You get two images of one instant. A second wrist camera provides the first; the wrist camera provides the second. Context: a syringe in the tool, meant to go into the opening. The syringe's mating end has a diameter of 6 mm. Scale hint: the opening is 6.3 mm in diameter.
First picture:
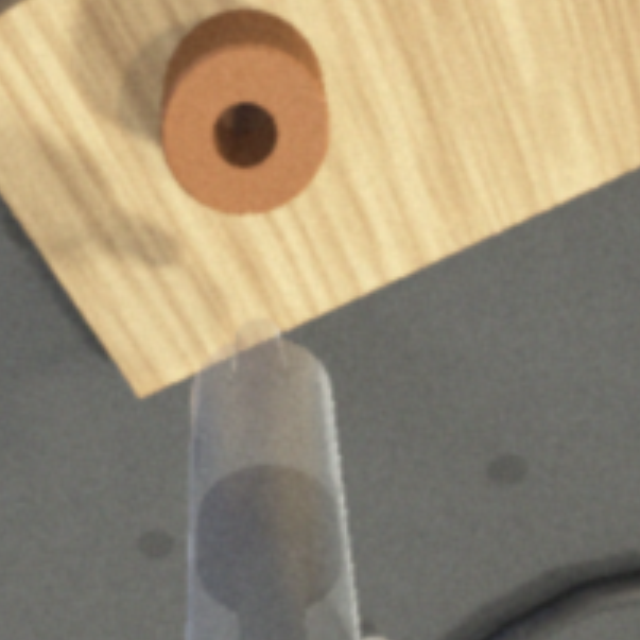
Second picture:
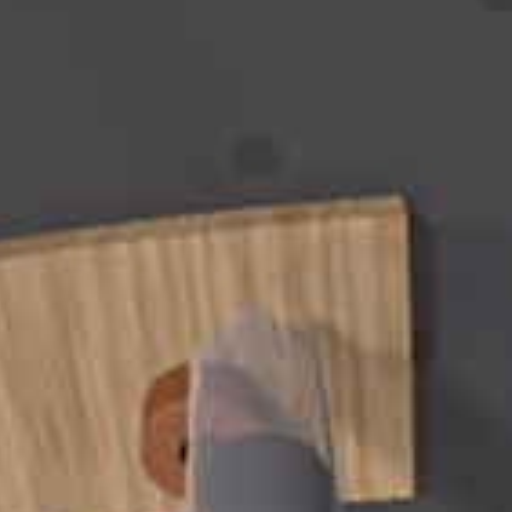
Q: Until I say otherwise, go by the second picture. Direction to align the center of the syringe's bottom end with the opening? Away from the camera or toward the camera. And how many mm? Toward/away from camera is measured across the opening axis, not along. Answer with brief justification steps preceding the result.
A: The second picture: tip at [253, 320], opening at [203, 454]
The first picture: tip at [257, 337], opening at [245, 135]
Let g be the gap along the axis, d the offset away from the second picture's camera, and s the offset to the right in the second picture
s ≈ 6.3 mm
In the second picture it looks -15.5 mm out along the axis: 0.6 g + 0.8 d - 0.03 s = -15.5
In the first picture it looks 19.9 mm out along the axis: 0.39 g - 0.87 d + 0.29 s = 19.9
Solving: g = 1.4 mm, d = -20.2 mm
Final answer: Away, 20.2 mm
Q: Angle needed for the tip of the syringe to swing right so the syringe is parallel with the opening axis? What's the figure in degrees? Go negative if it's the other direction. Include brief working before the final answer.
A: Tip at [253, 320]
30 mm back along its center line: [262, 482]
If it were straight, that would be at [262, 482]
The difference has a component of 0.0 px left
At about 10.63 px/mm, that's 0.0 / 10.63 = 0.0 mm
Its tail end leans asin(0.0 / 30) = 0° that way
Final answer: 0
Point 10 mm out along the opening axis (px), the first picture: [247, 183]
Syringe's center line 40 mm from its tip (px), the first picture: [270, 592]
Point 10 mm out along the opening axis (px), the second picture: [203, 504]
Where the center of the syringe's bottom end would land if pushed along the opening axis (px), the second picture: [253, 315]
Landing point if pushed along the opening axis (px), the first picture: [257, 331]
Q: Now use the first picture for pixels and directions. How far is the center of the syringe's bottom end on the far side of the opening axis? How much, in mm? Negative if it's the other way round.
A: 21.1
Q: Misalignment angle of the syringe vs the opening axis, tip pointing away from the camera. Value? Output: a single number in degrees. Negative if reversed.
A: 0
